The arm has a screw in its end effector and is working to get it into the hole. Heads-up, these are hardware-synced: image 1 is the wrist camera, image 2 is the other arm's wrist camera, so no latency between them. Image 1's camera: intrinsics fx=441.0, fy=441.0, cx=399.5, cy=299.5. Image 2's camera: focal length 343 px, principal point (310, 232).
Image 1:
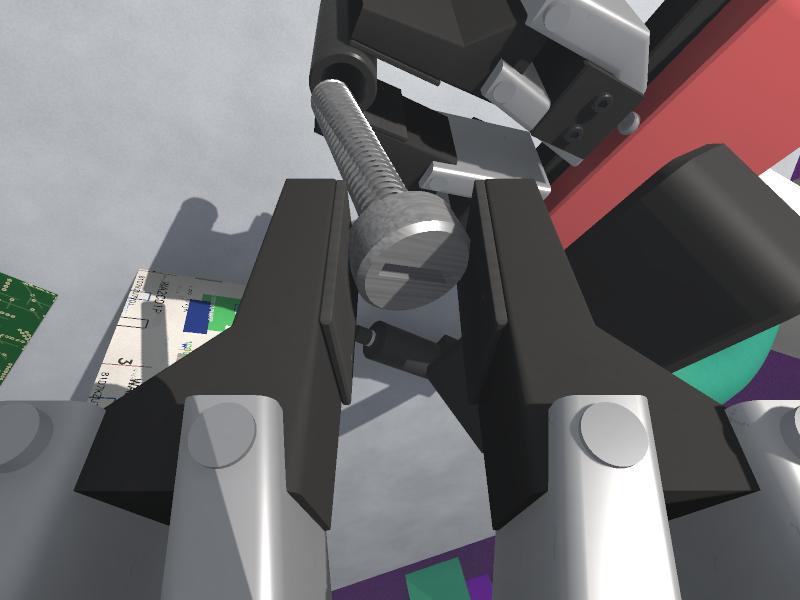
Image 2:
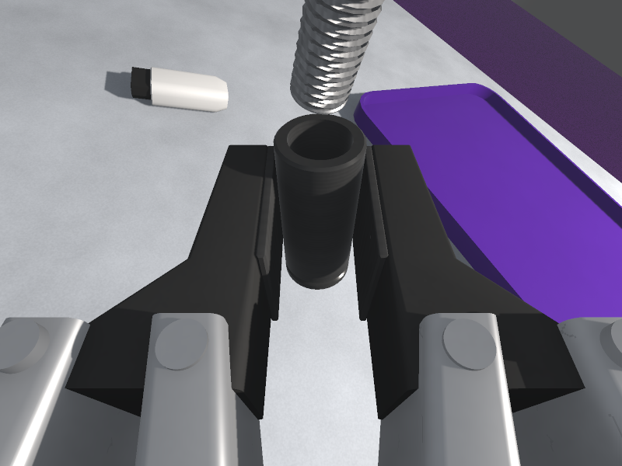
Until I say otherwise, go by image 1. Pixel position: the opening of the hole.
(343, 86)
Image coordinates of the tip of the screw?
(331, 99)
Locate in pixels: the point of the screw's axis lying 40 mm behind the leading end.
(401, 240)
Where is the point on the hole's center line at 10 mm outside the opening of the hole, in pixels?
(341, 116)
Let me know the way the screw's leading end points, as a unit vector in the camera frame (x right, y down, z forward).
[-0.32, -0.73, 0.60]
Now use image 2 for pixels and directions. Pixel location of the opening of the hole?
(320, 138)
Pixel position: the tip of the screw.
(318, 93)
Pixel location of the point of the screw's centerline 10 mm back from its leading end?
(338, 19)
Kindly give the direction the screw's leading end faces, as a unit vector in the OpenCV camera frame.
[-0.19, 0.42, 0.89]
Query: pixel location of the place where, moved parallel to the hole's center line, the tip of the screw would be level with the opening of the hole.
(318, 129)
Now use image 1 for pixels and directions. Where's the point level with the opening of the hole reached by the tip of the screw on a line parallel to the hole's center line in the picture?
(332, 83)
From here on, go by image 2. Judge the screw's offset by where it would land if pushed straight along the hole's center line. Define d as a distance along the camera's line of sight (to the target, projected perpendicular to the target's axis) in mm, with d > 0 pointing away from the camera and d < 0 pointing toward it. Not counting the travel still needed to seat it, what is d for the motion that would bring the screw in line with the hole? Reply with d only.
-2.1
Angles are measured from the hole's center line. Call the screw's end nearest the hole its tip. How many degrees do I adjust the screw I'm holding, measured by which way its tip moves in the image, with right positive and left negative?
11.2°
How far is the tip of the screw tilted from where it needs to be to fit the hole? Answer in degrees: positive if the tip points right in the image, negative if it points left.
-11.2°
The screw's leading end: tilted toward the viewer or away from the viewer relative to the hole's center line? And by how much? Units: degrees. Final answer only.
away, 13.0°
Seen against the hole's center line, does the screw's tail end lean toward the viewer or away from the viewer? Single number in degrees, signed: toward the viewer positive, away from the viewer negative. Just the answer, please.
+13.0
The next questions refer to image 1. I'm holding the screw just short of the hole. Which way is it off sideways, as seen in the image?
Left.
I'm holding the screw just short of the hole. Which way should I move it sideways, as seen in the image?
Right.
